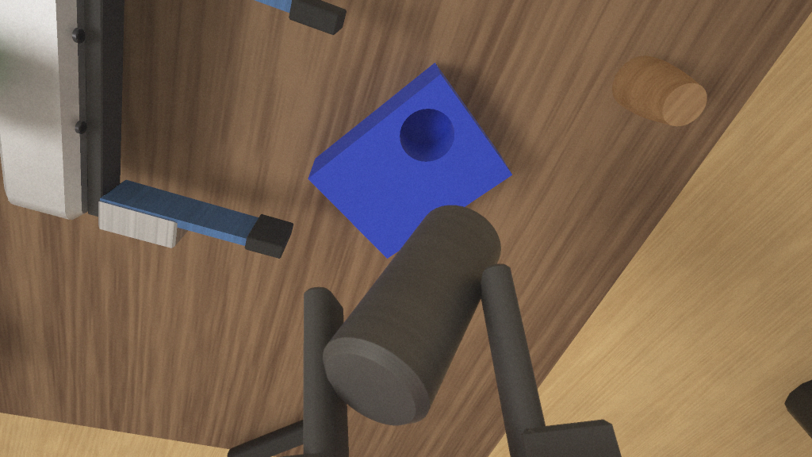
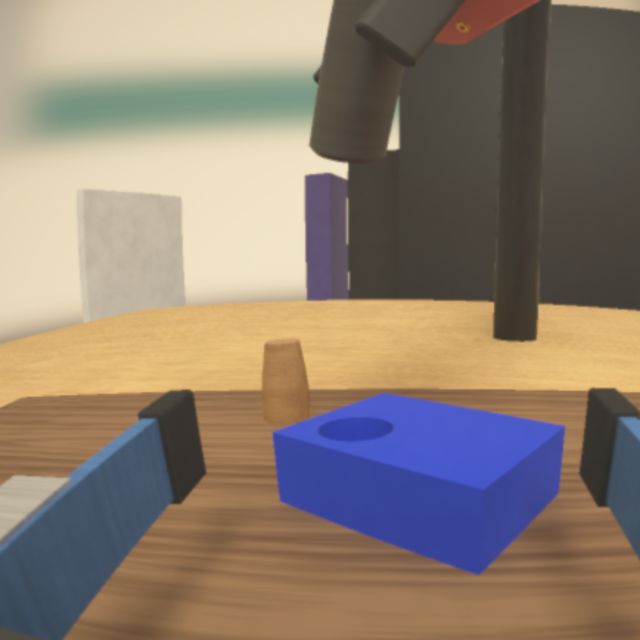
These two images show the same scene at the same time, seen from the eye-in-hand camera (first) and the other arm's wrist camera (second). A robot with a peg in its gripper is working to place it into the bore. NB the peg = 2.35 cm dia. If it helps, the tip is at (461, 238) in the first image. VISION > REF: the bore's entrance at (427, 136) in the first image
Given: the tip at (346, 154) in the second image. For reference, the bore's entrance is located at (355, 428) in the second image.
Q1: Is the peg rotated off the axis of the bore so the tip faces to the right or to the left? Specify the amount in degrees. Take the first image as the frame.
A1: 27° right

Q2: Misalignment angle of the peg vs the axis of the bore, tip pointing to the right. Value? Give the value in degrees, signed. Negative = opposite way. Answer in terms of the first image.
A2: 27

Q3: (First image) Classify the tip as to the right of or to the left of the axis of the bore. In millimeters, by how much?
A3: 2.8 mm right
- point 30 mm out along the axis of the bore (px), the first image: (433, 162)
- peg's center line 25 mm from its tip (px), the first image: (427, 294)
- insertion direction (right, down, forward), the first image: [-0.04, -0.51, 0.86]
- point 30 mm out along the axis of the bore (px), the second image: (352, 335)
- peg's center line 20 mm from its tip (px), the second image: (357, 92)
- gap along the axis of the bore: 86.4 mm
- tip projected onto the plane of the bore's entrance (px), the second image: (352, 426)
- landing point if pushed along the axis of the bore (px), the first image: (433, 134)

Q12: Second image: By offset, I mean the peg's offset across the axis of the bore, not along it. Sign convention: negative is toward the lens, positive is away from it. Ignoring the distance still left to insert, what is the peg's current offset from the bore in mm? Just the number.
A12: 2.6

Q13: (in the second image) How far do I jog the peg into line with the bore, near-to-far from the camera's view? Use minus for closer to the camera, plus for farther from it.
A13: -2.6 mm

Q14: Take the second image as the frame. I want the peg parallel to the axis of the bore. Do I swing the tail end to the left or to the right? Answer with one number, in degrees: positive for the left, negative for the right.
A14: 9
